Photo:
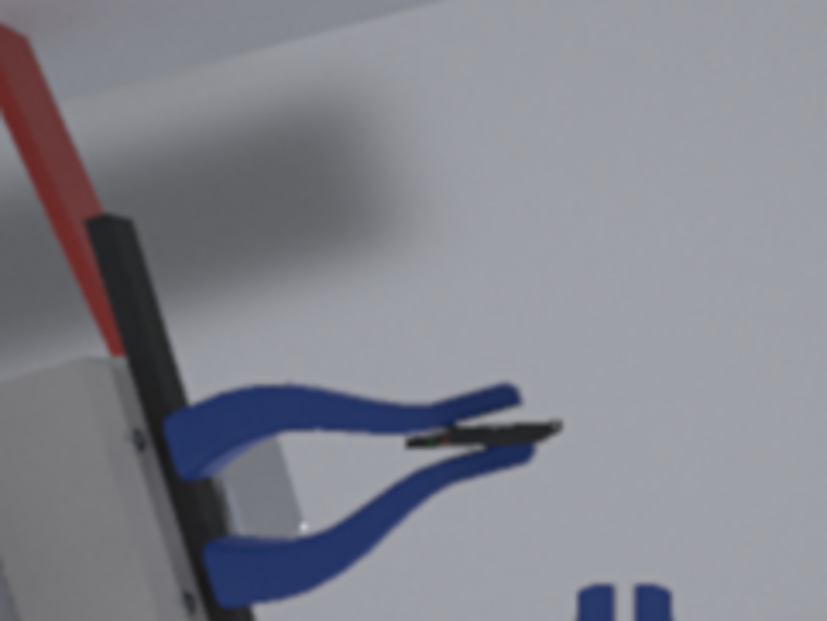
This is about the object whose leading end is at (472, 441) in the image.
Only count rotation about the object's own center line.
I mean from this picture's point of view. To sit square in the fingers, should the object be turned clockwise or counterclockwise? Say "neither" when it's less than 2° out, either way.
counterclockwise
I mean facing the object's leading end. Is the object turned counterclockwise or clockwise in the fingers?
clockwise
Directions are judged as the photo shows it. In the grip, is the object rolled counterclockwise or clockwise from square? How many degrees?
clockwise, 13°
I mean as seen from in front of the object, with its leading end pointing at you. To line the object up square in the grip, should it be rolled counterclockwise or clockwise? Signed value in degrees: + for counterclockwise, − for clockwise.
+13
